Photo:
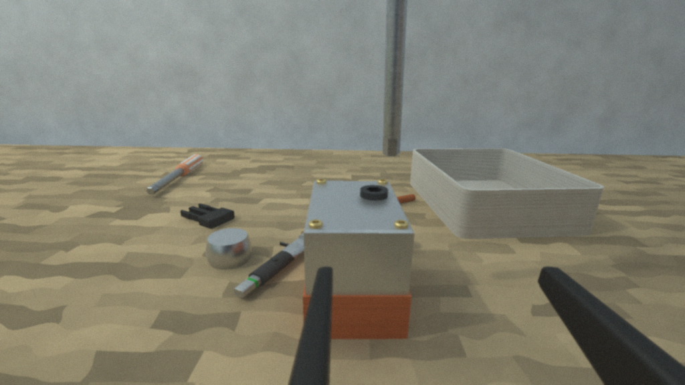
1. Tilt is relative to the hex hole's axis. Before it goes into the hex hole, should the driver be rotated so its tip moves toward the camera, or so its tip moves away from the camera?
It should be rotated so its tip moves toward the camera.
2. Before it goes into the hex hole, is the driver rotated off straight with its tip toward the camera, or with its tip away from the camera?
It's rotated with its tip away from the camera.
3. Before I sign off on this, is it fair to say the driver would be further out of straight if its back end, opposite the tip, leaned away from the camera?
No
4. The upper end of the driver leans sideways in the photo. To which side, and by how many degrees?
Left, 2°
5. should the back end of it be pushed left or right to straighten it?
right
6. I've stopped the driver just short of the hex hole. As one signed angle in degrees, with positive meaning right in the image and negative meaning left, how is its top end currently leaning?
-2°
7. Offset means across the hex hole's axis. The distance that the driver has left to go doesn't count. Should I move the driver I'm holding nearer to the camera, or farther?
I should move it farther.
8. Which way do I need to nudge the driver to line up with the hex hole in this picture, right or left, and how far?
Left, 9 mm
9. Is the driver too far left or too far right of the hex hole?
right
